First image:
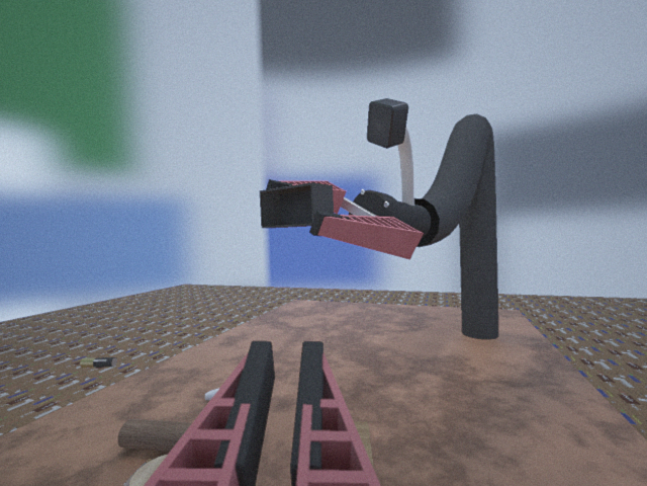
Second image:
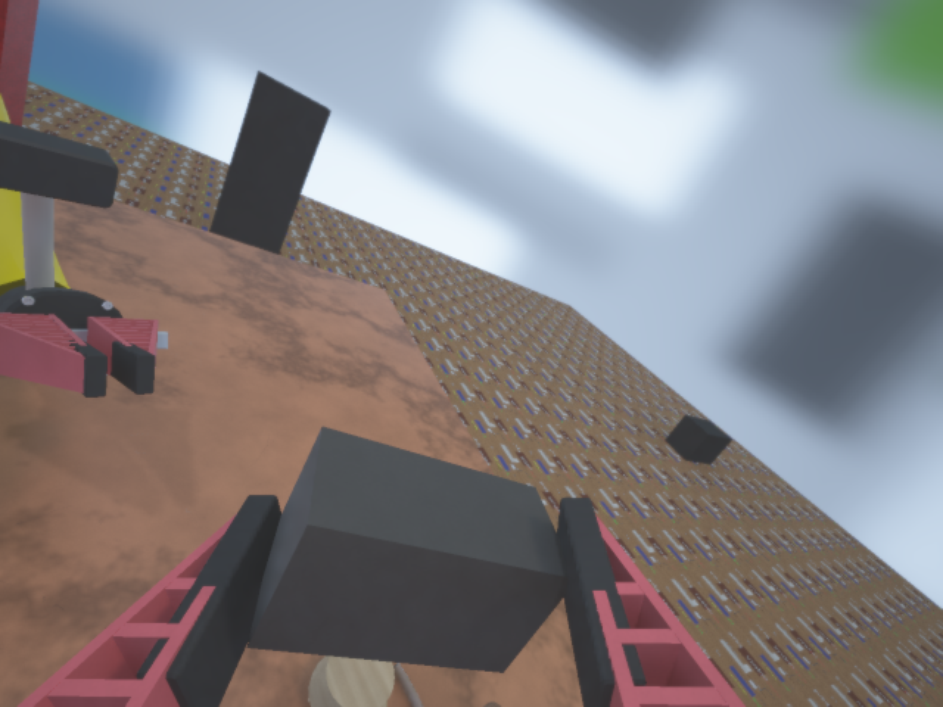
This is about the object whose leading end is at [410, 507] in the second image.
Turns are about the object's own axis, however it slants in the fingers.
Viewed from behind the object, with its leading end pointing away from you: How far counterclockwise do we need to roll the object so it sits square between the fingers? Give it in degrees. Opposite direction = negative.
28
